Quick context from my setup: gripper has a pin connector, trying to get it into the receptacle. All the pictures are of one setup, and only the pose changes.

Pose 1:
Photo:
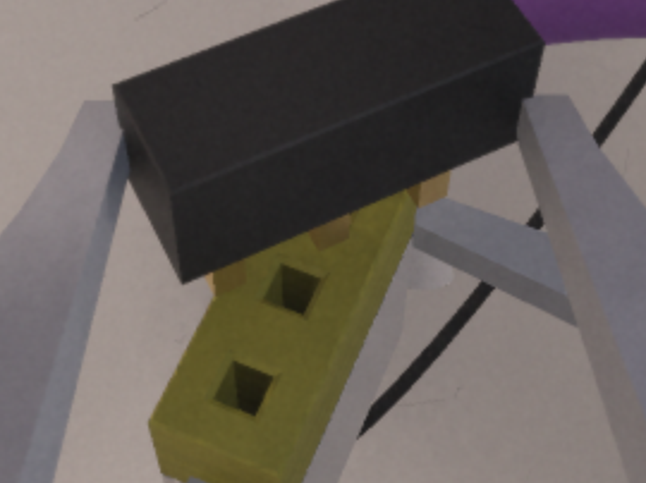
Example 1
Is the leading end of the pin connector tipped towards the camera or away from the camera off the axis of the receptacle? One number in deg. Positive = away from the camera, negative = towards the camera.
-2
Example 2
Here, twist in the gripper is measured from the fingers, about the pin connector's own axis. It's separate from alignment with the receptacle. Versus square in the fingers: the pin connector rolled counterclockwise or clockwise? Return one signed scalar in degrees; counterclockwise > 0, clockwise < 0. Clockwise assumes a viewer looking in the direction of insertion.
26
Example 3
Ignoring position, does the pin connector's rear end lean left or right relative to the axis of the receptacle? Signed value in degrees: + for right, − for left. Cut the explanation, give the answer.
1
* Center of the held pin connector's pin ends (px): (326, 232)
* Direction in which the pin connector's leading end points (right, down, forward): [-0.01, 0.60, 0.80]

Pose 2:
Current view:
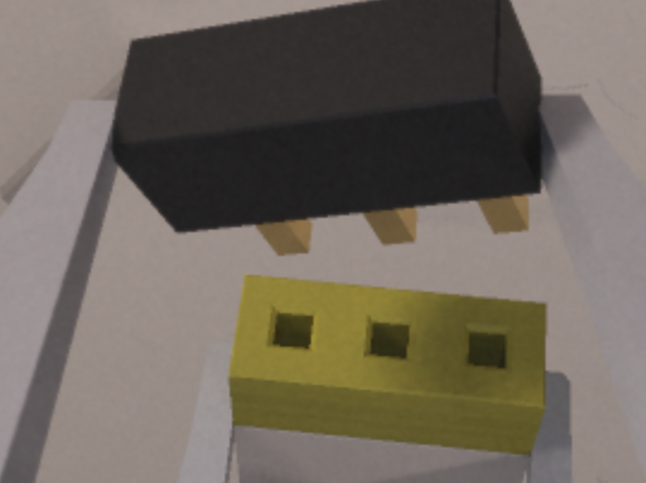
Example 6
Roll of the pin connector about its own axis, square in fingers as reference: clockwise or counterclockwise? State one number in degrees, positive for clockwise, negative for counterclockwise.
7
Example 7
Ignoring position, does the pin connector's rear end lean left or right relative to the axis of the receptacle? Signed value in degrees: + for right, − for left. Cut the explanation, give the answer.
-21
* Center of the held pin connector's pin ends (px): (400, 228)
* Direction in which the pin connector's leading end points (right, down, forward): [0.36, 0.57, 0.74]

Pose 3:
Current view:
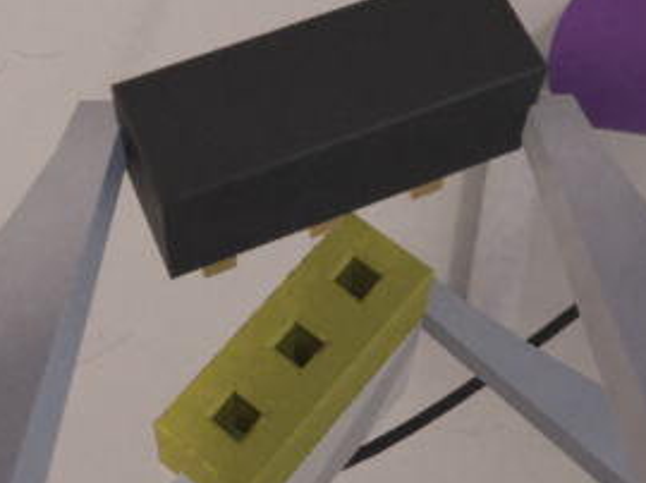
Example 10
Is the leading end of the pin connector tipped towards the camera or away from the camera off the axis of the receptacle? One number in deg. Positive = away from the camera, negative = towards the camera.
2
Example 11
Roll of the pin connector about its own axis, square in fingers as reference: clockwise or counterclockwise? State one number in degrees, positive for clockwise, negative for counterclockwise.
-23
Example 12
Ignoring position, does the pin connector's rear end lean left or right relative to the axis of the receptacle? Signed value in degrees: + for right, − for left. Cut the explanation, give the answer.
0
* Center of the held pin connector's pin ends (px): (319, 219)
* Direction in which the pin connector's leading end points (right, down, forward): [-0.04, 0.51, 0.86]

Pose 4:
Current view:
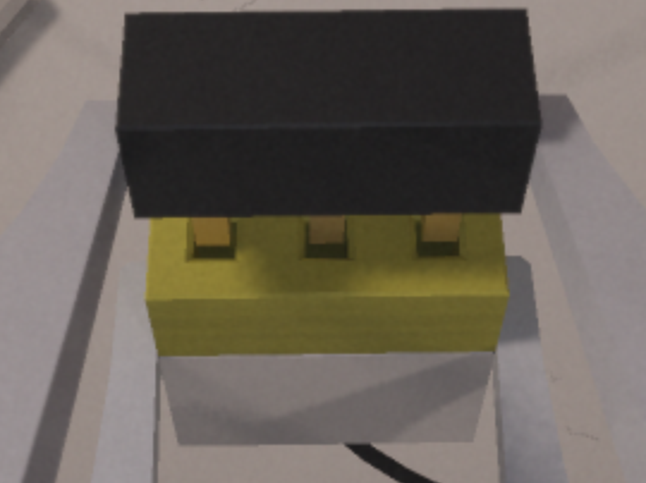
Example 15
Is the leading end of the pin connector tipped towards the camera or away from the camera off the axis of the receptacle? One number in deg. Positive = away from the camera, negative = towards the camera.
0
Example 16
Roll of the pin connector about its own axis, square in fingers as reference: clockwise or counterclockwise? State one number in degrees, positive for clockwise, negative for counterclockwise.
0
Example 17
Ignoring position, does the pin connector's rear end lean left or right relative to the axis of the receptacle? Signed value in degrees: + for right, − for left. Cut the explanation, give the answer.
0
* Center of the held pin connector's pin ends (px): (326, 228)
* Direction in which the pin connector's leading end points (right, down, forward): [0.00, 0.57, 0.82]
